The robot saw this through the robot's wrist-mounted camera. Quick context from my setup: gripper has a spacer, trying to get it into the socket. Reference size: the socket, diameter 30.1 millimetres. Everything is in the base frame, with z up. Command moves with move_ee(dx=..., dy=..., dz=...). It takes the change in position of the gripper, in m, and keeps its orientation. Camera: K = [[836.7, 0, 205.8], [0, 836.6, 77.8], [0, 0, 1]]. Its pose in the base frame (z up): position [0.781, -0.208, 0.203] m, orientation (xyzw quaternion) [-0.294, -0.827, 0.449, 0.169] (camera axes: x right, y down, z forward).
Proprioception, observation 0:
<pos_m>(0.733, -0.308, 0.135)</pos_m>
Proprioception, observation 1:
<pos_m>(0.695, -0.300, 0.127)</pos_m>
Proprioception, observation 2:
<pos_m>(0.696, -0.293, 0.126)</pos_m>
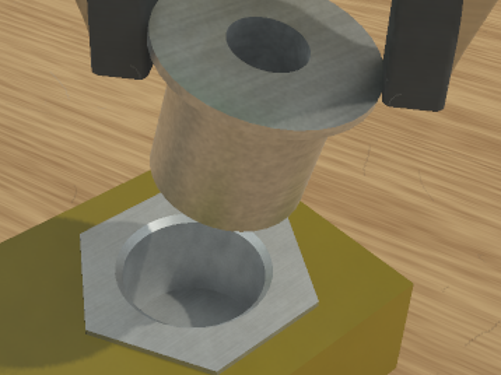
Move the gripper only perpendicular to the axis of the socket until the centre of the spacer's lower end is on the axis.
move_ee(dx=0.003, dy=-0.006, dz=0.000)

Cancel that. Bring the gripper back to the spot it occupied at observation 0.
move_ee(dx=0.037, dy=-0.015, dz=0.009)
